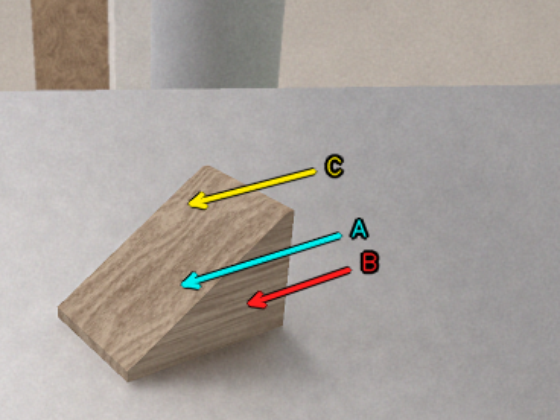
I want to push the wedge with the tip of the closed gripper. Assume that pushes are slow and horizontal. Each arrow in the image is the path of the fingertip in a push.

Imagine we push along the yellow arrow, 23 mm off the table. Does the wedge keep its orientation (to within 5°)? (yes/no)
no
